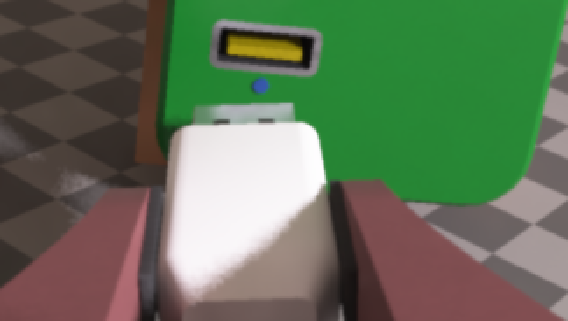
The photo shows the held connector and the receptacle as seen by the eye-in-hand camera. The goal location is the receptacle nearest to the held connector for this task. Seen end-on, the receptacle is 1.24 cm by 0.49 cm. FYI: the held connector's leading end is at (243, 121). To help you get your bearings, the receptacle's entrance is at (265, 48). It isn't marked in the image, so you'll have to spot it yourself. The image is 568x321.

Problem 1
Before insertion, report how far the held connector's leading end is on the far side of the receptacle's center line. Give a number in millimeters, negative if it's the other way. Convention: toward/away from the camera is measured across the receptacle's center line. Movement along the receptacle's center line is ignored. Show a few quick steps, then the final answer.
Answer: Tip at (243, 121), receptacle at (265, 48)
Gap along the axis ≈ 13.2 mm
Pushed straight in, it lands at (242, 76)
Its miss has a component of 26.6 px to the far side
Scale that way ≈ 7.01 px/mm
Offset = 26.6 / 7.01 = 3.8 mm
So: +3.8

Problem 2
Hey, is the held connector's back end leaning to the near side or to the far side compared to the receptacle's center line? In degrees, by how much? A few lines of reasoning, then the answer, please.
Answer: If it were straight, the held connector would be seen about 26° from end-on
It's seen about 22° from end-on
Its back end leans 26 - 22 = 4° to the near side, so its tip points to the far side
So: 4° to the near side

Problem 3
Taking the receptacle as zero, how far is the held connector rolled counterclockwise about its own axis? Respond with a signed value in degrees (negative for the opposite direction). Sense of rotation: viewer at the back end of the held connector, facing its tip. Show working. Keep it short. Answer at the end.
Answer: Across its tip, its midline runs from (194, 123) to (293, 120)
Matched to the receptacle, that would run from (194, 116) to (292, 126)
So it's rolled about 8° counterclockwise
So: +8
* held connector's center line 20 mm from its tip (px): (245, 191)
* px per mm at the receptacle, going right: 7.7
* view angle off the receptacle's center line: 23°
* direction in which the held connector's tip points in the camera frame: [-0.06, -0.36, 0.93]
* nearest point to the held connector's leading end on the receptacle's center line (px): (269, 91)
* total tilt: 4°
